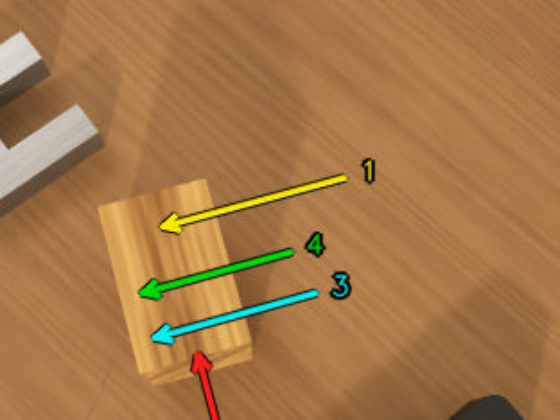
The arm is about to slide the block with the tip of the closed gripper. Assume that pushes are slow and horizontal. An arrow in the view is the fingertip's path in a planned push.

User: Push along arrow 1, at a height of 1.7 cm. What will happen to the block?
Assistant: It slides, and turns counterclockwise by about 45° (seen from above).
